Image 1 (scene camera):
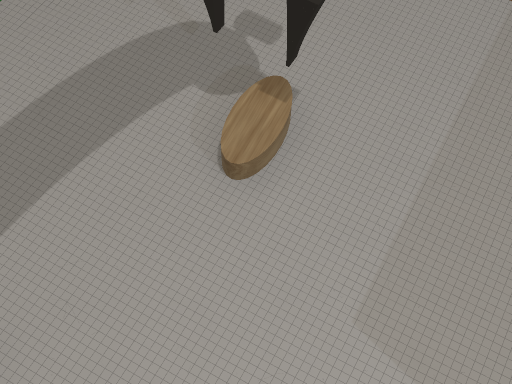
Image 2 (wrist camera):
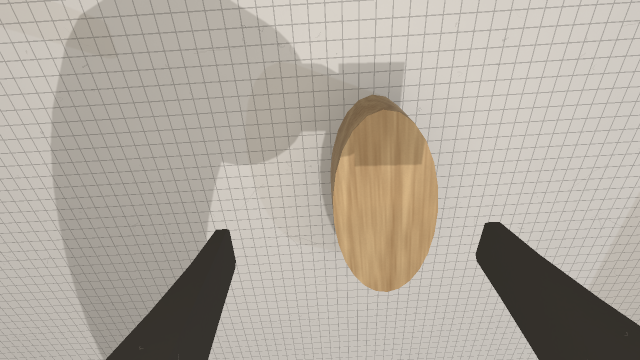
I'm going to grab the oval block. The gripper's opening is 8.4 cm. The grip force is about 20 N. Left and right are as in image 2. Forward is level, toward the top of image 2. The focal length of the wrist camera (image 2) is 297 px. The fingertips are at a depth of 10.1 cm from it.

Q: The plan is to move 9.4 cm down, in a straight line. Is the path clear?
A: No

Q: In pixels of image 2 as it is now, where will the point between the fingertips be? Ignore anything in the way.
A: (337, 141)

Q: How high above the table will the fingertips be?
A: 0.3 cm
